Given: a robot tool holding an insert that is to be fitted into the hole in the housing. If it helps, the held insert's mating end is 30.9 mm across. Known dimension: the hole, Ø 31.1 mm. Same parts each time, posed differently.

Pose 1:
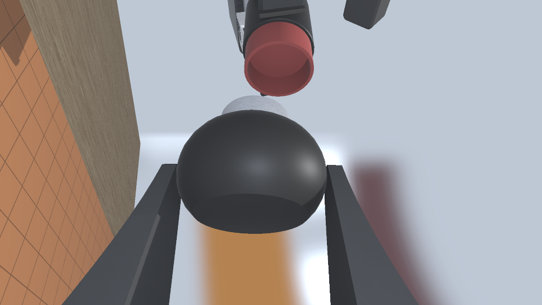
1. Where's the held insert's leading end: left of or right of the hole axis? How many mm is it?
11 mm left
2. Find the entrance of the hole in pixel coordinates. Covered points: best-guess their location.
(278, 71)
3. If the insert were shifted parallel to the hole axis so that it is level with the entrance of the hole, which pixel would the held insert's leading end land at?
(257, 80)

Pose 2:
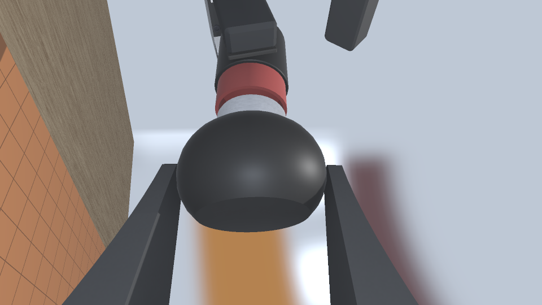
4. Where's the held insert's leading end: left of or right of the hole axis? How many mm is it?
0 mm
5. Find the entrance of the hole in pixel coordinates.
(251, 112)
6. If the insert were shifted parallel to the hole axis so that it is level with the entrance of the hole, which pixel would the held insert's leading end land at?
(251, 106)

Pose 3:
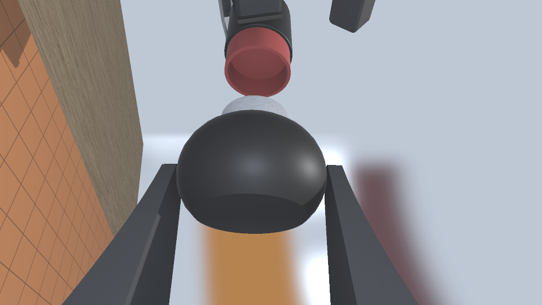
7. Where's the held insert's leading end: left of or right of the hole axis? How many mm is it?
0 mm
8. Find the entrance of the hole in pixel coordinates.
(257, 74)
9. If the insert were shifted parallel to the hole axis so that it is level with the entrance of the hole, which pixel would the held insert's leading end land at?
(257, 74)

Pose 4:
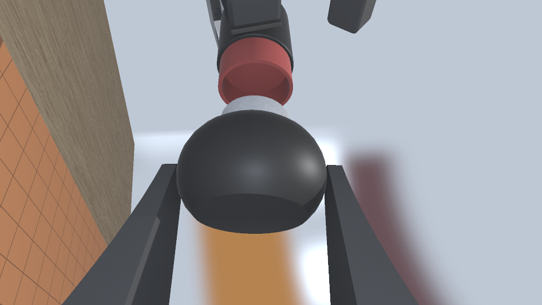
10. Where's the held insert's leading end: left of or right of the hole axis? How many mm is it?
0 mm
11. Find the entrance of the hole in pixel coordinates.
(255, 90)
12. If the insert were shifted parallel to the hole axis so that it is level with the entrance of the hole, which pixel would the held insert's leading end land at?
(255, 100)

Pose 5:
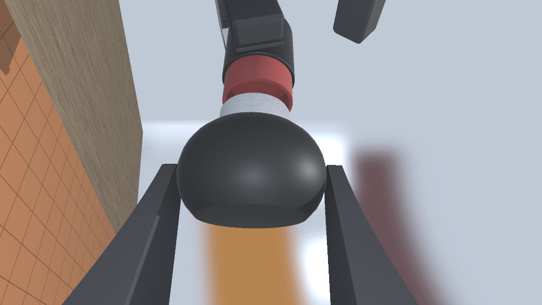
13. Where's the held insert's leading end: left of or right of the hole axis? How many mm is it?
1 mm left
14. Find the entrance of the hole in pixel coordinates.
(257, 104)
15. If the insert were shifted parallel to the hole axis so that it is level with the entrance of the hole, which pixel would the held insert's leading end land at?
(256, 95)

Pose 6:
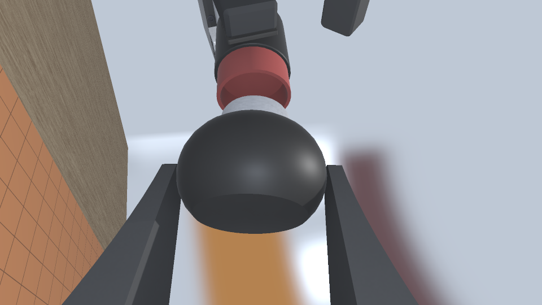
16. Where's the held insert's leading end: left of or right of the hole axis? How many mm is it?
0 mm
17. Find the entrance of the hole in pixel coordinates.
(254, 98)
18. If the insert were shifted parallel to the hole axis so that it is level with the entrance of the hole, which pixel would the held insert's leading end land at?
(254, 104)

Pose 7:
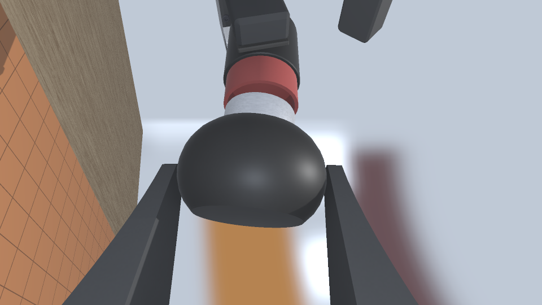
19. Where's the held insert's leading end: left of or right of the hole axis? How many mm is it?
0 mm
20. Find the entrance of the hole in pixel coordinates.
(261, 107)
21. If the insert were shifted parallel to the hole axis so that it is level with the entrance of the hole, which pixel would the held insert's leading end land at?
(260, 103)
